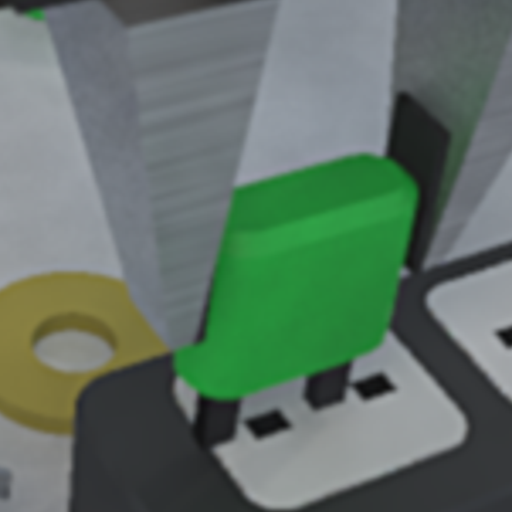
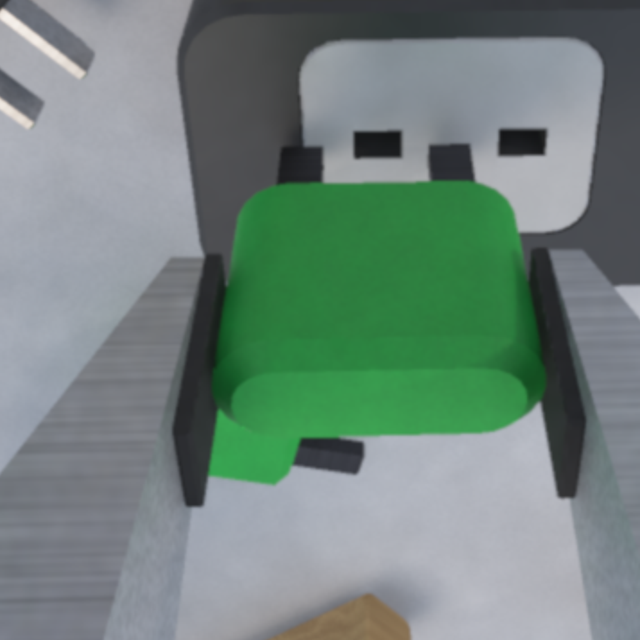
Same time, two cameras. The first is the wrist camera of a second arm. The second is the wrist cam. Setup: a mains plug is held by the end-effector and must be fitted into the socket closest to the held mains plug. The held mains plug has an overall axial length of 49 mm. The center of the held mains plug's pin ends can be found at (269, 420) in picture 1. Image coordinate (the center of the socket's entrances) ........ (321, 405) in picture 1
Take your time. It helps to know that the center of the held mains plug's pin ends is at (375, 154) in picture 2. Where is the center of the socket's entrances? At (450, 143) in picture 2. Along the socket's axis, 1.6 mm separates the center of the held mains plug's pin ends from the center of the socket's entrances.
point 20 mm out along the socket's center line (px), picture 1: (339, 320)
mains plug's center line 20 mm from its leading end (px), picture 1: (284, 334)
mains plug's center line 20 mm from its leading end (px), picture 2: (377, 238)
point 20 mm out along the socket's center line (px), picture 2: (460, 225)
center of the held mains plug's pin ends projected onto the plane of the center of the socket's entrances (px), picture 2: (375, 148)
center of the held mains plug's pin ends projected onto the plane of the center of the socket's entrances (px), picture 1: (267, 427)
